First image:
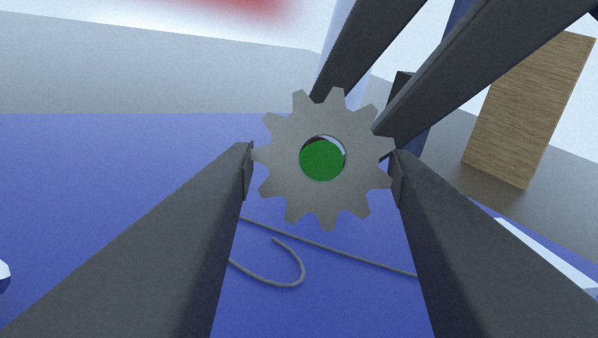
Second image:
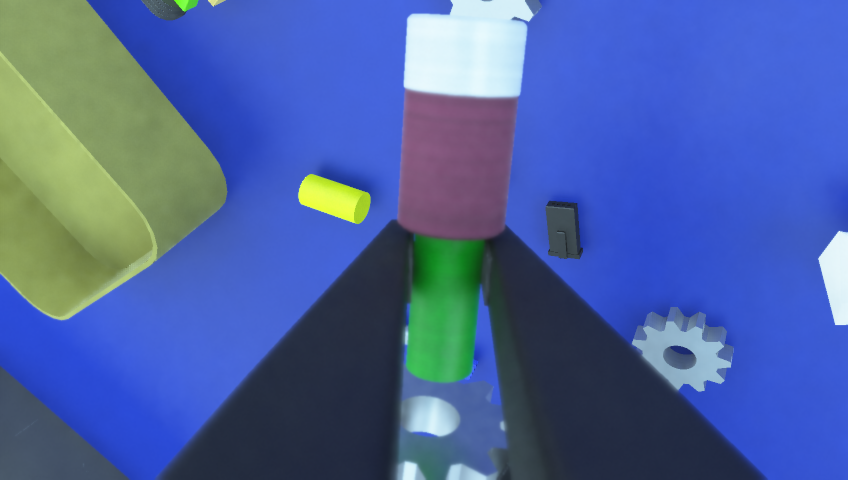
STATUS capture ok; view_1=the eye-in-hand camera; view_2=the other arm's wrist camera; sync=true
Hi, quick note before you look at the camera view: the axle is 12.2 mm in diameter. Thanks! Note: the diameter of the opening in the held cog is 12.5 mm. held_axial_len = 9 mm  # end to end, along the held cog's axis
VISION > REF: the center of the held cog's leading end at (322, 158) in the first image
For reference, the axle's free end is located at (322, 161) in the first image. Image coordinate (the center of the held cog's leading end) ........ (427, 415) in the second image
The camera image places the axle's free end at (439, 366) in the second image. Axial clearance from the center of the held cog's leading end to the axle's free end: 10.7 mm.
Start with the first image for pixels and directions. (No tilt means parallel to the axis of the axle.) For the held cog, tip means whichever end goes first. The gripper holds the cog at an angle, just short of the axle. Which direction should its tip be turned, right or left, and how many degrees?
Left, 5 degrees
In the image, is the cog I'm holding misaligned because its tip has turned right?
Yes
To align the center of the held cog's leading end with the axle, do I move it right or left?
right
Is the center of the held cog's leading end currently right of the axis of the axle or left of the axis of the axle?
left
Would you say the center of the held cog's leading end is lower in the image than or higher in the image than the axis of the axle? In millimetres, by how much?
0.6 mm higher
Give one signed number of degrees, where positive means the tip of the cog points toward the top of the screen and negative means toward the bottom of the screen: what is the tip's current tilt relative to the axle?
2
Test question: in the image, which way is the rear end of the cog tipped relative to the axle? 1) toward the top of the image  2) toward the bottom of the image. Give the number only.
2
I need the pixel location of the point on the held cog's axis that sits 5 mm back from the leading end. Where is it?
(322, 158)
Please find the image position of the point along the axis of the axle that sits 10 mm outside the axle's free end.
(327, 160)
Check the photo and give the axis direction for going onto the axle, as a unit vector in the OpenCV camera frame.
[-0.07, -0.01, 1.00]
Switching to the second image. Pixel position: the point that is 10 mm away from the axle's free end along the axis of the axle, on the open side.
(435, 413)
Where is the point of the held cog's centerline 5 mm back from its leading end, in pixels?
(424, 437)
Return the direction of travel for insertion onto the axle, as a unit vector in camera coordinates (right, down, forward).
[0.07, -0.95, -0.29]
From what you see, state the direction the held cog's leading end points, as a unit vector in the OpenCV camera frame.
[0.12, -0.92, -0.37]
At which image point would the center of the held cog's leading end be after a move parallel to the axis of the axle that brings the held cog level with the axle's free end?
(431, 364)
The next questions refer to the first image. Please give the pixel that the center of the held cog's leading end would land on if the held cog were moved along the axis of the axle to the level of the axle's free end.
(318, 159)
